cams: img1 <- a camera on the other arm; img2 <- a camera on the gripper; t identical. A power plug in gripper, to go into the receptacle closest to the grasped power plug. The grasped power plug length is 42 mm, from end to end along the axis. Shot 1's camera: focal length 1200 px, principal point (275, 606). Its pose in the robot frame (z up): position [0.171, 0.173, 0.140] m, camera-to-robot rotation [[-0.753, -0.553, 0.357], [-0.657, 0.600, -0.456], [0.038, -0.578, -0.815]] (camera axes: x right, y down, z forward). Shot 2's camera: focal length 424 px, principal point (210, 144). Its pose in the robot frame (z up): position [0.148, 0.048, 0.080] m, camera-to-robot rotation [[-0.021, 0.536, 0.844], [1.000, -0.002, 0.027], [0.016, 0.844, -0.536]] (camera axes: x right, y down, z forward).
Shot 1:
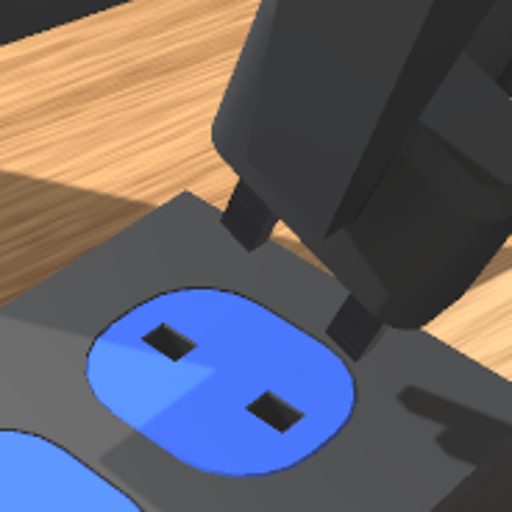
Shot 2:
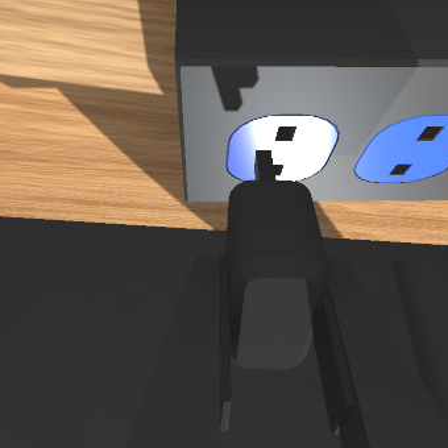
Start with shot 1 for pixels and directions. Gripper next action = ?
Tilt the power plug's rear end 17° to the left and 12° away from the viewer, pivoting on its leading end. Move the power plug 10.5 mm to the left and 2.4 mm toward the viewer. Then slide it straight in.
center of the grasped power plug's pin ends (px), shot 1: (294, 288)
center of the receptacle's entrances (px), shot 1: (221, 376)
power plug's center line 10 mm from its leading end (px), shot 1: (319, 244)
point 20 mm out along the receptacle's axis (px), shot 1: (221, 271)
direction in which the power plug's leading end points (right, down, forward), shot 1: [-0.33, 0.36, 0.87]
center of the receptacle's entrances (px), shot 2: (279, 153)
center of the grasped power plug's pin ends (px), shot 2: (258, 188)
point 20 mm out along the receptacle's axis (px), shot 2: (286, 212)
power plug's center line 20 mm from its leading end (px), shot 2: (264, 243)
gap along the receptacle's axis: 15.5 mm
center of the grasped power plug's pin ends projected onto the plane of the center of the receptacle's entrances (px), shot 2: (254, 142)
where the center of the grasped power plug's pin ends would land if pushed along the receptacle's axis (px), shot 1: (289, 367)
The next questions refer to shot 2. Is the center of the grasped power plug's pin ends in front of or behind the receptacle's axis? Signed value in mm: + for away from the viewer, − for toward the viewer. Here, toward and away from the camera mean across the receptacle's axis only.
-7.9
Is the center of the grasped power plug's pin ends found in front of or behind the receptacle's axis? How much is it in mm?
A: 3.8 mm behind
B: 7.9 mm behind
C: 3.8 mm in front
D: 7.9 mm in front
D
